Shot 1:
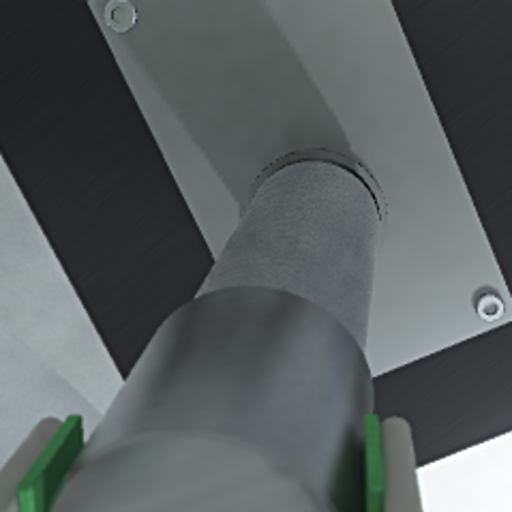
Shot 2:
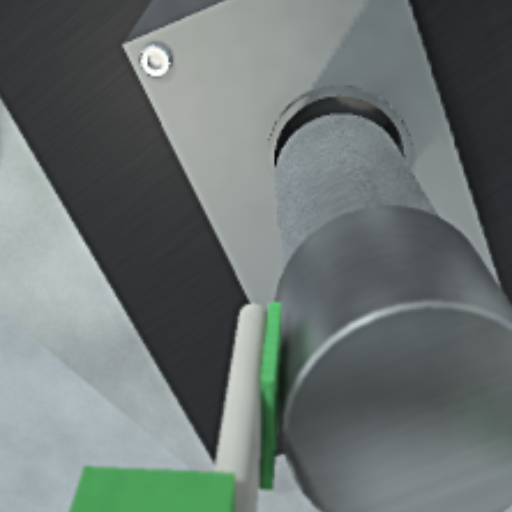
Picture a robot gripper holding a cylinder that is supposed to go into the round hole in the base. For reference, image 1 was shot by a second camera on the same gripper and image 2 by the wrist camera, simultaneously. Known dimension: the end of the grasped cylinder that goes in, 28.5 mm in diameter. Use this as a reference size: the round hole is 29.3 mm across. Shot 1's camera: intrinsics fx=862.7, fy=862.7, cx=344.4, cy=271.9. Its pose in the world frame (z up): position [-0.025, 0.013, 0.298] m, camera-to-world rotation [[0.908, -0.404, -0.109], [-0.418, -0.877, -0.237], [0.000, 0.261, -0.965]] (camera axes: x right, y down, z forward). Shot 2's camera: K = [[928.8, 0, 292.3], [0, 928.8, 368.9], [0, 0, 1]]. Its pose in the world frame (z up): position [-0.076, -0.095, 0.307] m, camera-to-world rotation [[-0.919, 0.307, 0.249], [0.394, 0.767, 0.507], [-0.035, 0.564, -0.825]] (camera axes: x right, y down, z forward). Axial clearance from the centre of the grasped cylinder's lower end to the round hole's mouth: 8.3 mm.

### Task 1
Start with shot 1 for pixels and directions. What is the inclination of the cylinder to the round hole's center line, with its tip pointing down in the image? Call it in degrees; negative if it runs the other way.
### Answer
-7
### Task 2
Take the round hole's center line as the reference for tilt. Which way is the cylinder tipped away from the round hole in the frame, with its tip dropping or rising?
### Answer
rising
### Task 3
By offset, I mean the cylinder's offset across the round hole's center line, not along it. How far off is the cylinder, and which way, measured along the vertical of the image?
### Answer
1 mm toward the top
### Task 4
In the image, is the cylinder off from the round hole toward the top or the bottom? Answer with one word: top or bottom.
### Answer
top
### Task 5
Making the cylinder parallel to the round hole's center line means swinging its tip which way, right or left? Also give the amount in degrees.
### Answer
5° left
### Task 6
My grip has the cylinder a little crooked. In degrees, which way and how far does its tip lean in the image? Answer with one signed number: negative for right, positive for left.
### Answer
-5°
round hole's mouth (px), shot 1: [315, 222]
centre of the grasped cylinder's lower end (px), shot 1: [314, 225]
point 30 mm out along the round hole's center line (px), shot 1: [310, 254]
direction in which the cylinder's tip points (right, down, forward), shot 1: [0.08, -0.38, 0.92]
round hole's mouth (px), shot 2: [339, 160]
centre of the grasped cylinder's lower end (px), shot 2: [339, 179]
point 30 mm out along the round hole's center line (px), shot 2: [340, 217]
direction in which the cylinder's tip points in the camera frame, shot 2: [-0.05, -0.46, 0.89]
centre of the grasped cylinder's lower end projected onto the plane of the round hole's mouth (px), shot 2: [338, 165]
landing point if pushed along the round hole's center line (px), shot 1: [315, 217]
